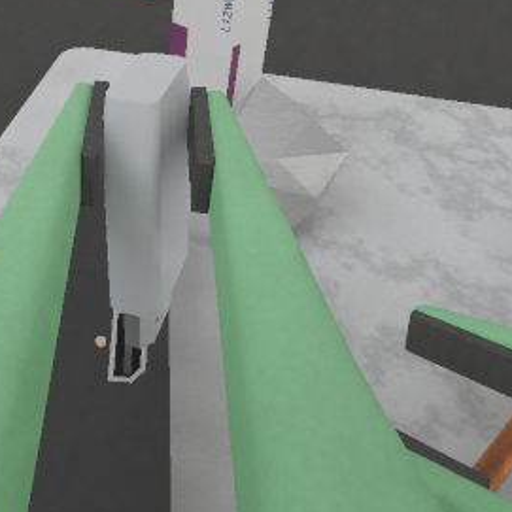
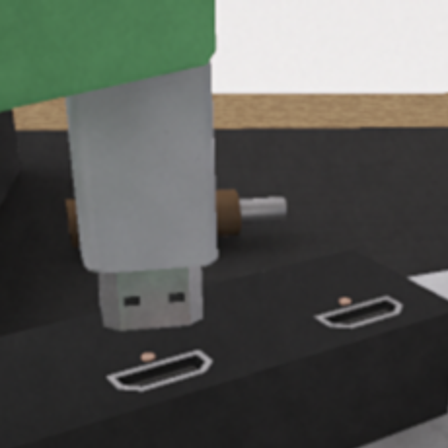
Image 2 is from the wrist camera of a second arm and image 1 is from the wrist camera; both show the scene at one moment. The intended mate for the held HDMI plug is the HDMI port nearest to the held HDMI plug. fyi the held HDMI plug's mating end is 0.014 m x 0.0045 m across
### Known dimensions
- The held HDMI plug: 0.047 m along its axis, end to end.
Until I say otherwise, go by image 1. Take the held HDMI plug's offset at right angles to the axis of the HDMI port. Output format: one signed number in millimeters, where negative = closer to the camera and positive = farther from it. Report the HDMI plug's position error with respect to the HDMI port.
-2.7
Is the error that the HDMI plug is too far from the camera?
No
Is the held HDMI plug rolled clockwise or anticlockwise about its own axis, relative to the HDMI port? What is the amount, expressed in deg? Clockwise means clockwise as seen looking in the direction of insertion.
18° clockwise
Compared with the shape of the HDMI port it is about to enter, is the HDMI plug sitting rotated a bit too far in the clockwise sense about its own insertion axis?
Yes
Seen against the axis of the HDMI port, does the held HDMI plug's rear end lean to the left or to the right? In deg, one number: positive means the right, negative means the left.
-4
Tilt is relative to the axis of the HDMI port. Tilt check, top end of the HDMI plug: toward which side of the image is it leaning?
Left
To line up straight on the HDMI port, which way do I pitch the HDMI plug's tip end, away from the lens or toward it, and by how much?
Away from the lens, 2°
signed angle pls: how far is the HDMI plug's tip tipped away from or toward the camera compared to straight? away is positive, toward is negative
-2°
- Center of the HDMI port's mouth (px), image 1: (128, 343)
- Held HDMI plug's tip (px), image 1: (151, 318)
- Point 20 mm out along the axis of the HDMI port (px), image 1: (133, 265)
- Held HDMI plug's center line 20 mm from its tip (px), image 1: (150, 227)
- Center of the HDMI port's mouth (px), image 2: (163, 372)
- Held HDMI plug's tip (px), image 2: (153, 323)
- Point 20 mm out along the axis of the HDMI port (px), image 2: (155, 245)
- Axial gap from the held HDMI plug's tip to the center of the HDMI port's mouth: 10.4 mm
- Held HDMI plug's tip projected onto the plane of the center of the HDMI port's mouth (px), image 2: (158, 387)
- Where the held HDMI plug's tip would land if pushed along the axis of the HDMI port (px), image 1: (147, 357)
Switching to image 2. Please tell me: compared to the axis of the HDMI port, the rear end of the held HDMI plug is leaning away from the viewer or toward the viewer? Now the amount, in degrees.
5° away
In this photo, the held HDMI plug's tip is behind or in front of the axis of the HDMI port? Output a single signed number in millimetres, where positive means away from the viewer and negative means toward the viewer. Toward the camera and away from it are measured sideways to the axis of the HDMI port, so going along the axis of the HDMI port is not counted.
-4.5
